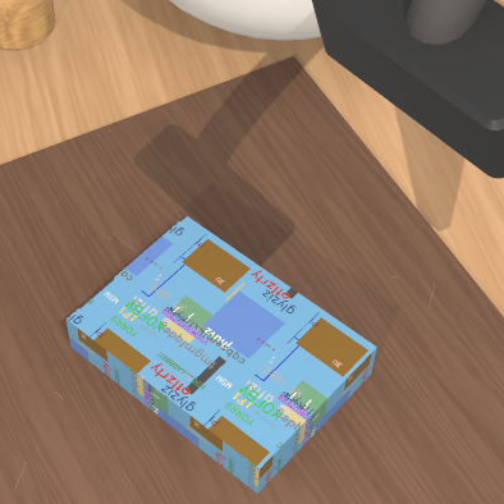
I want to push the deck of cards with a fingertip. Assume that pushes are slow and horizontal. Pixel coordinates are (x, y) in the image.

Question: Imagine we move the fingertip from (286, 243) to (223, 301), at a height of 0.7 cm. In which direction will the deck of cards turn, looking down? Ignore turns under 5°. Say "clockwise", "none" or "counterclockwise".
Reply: counterclockwise
